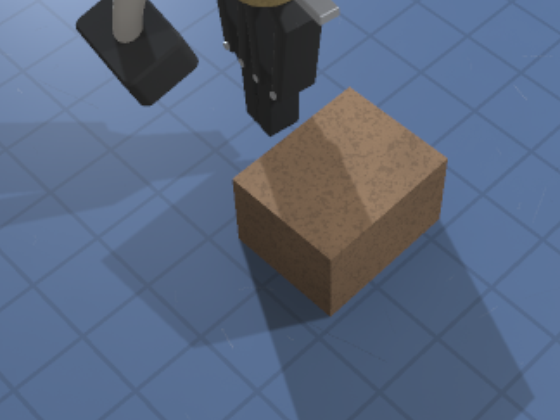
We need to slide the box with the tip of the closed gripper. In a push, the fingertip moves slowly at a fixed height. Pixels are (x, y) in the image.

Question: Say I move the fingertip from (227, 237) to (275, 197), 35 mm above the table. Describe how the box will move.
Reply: It slides, and turns clockwise by about 15° (seen from above).
